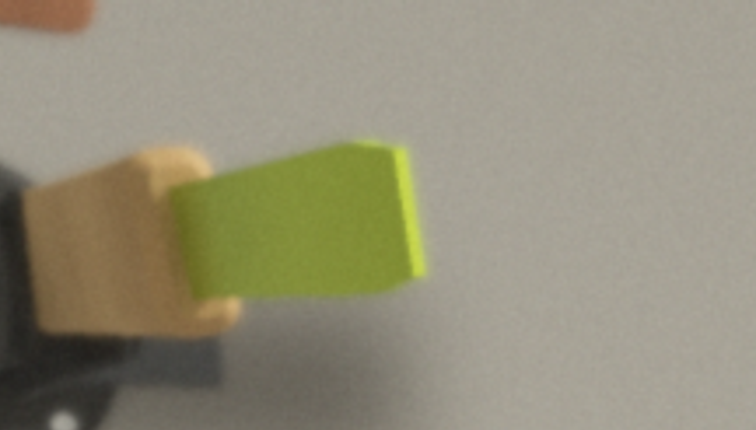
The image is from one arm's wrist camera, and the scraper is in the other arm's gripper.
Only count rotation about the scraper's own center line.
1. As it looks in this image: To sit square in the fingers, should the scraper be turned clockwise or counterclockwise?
Clockwise
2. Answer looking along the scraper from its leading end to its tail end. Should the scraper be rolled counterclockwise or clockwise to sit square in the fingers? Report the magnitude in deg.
Clockwise, 9°
